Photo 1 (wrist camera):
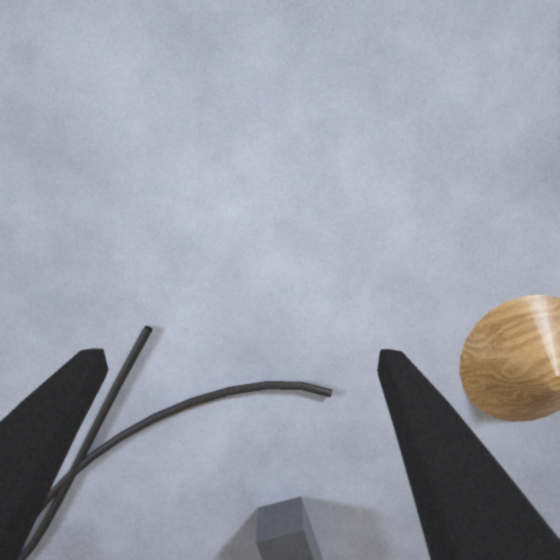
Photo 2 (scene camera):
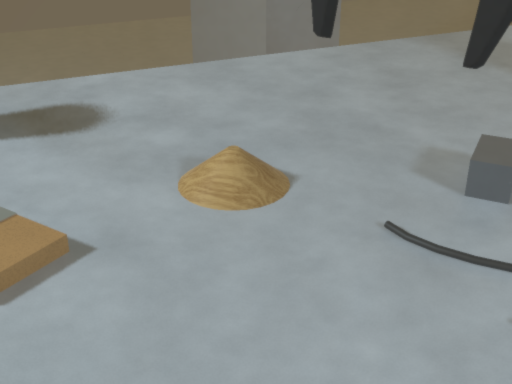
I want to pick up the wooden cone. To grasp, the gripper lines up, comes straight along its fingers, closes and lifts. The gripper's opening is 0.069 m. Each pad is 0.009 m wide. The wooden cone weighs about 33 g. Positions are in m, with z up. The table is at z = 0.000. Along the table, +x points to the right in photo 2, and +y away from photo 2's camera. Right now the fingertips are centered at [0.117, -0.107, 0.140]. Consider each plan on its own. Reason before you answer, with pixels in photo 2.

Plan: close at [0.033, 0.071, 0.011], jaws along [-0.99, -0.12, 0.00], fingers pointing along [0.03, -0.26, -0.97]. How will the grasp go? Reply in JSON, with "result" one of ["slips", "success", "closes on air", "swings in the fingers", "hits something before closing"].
Open fingertips: [175, 158] and [267, 154]
Their height above the table: 0.011 m
Way in: clear.
The fingers overlap it by 0.003 m from their tips.
They meet a corner or a slope.
That's too steep for friction to hold.
Answer: {"result": "slips"}

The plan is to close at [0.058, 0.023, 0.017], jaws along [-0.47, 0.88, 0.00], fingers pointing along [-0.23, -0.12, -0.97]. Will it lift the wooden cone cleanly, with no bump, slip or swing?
Open fingertips: [232, 158] and [279, 197]
Their height above the table: 0.017 m
Way in: a finger hits the wooden cone at [231, 146].
Answer: No.
